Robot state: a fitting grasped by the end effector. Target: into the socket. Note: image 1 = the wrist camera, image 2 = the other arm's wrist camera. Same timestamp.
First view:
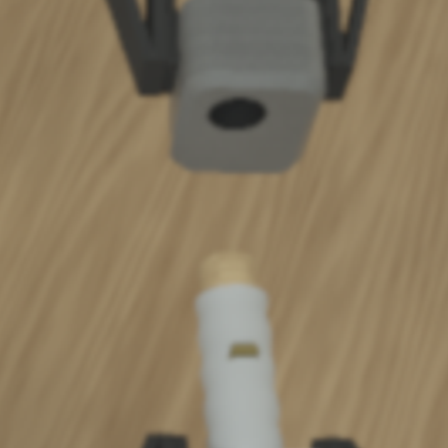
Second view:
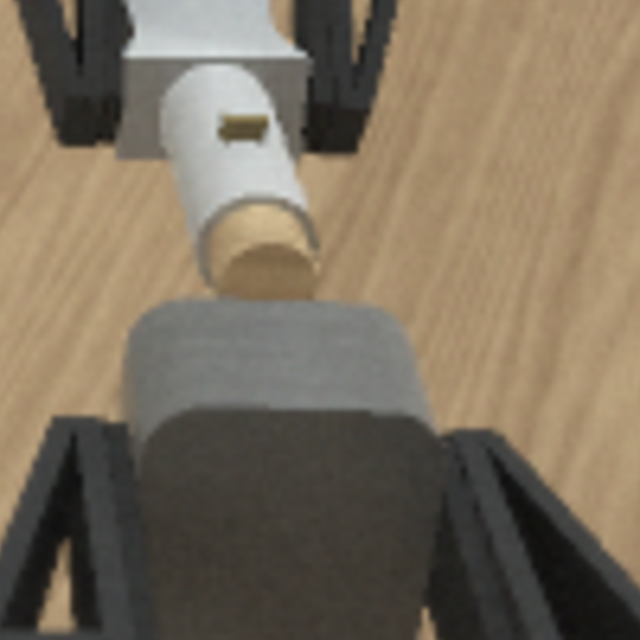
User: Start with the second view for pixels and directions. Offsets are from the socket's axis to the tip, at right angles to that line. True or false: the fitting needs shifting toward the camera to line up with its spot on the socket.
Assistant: True
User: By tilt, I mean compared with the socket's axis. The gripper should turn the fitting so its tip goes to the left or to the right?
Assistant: So the tip goes to the left.
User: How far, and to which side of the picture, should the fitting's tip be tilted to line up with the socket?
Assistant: 2° to the left
